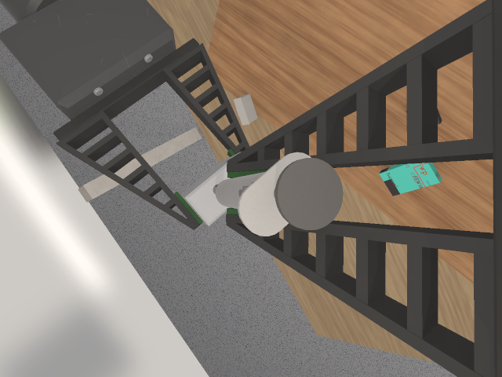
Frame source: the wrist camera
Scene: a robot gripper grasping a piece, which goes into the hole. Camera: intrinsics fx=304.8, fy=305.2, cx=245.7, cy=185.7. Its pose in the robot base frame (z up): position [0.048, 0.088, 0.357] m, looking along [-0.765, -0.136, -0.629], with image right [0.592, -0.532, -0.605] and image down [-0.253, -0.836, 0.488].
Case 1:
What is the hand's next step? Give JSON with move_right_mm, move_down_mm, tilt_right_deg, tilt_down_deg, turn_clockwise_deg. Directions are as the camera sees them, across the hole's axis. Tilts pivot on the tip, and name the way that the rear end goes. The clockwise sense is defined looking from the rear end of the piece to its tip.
{"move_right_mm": 0.3, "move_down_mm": -1.6, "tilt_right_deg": 0, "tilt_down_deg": 0, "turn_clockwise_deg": 0}
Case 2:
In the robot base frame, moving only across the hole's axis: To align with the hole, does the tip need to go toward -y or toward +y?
+y
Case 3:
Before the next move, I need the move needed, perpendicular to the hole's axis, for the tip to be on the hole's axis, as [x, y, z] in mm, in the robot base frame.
[0.5, 1.2, -1.0]
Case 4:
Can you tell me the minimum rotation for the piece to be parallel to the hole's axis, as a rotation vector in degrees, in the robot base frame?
[0, 0, 0]
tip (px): (219, 192)
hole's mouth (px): (218, 189)
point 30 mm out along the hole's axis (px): (231, 189)
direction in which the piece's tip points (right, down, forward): [-0.27, 0.02, 0.96]
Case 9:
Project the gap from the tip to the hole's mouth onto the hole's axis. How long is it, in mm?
Can't tell exactly from nearly end-on: about 0 to 5 mm. A look from the side would settle it.
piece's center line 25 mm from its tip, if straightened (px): (229, 192)
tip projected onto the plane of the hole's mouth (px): (218, 192)
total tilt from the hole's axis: 0°
